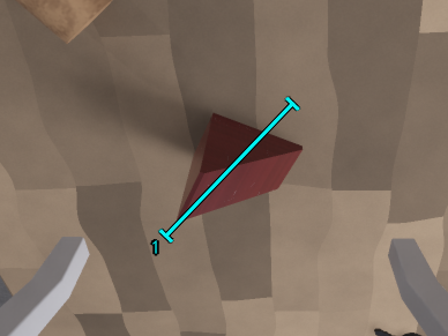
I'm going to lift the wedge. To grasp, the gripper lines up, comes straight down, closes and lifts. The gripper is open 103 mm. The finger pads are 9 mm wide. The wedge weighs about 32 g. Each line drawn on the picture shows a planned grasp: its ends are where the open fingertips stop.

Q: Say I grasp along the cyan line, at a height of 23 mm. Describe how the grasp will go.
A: It's held firmly, and lifts cleanly.
